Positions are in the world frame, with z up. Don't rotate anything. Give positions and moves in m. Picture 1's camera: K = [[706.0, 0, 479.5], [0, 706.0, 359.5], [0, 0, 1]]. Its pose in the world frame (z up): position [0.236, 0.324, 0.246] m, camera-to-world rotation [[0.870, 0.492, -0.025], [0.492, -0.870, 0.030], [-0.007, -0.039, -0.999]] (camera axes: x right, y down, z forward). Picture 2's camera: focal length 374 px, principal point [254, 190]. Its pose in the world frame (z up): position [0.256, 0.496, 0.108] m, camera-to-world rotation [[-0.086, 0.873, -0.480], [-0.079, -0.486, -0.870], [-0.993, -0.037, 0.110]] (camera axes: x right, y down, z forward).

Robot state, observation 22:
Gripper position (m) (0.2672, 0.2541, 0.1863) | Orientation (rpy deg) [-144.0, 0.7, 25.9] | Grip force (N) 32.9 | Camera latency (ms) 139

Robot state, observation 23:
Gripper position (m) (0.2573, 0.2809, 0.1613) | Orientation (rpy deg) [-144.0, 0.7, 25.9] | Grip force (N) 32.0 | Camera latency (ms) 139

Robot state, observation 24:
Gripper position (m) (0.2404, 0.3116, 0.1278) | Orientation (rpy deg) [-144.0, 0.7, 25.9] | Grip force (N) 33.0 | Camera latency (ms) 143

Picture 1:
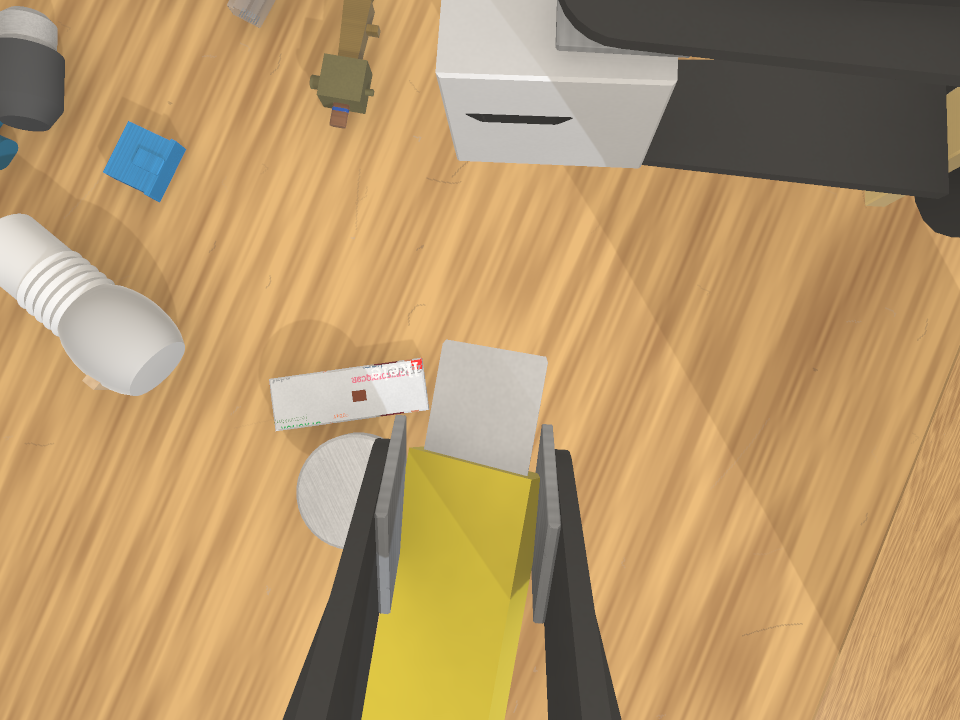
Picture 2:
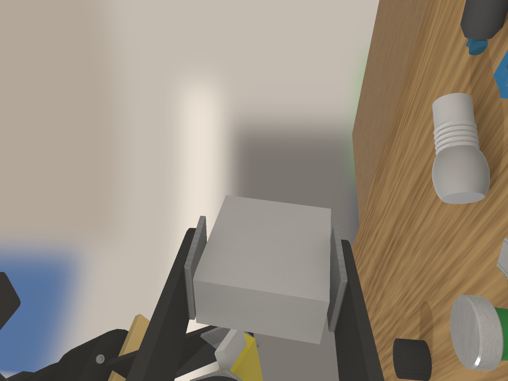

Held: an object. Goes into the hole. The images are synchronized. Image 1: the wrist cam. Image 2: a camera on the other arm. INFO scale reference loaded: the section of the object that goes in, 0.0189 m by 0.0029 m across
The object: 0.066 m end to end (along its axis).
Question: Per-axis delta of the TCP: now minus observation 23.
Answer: (-0.0169, 0.0307, -0.0335)
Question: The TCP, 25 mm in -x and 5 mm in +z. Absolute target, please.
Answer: (0.2154, 0.3116, 0.1328)
